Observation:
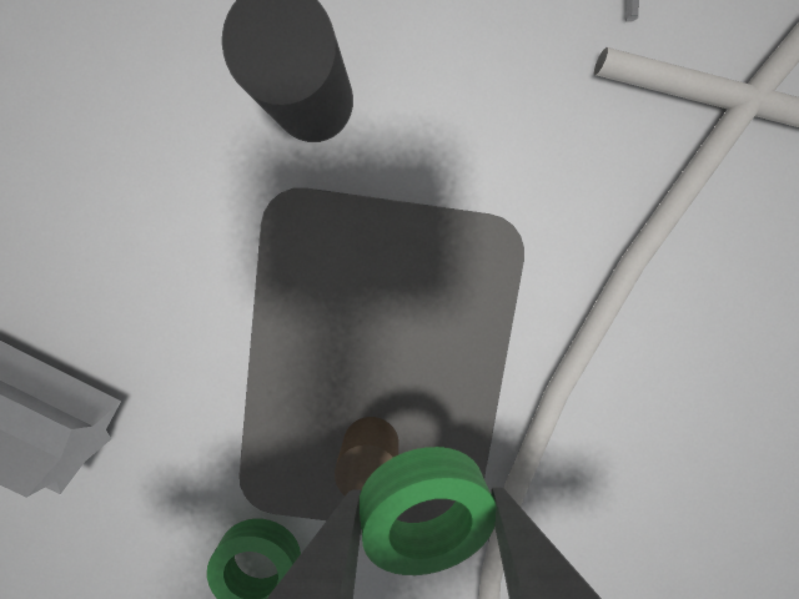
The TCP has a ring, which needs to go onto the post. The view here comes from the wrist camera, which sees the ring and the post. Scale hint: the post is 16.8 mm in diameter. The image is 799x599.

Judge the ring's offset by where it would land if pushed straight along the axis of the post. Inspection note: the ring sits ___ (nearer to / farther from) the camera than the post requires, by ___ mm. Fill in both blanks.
Nearer to, 5.6 mm

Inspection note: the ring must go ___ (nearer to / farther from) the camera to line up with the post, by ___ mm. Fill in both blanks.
Farther from, 5.6 mm

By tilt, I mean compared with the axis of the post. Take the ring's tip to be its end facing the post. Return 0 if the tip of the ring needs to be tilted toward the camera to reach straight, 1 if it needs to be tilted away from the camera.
1

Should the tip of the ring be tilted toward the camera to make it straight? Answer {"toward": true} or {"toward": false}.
{"toward": false}

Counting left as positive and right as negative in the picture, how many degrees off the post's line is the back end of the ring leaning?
-10.4°

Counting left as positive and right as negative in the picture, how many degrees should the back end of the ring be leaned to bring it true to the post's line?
10.4°

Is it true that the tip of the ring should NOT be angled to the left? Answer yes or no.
yes

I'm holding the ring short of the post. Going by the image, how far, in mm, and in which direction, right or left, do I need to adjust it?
13.4 mm, left

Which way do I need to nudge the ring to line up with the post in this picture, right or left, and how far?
Left, 13.4 mm

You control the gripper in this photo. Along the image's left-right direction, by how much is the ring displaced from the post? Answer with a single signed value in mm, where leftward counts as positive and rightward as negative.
-13.4 mm
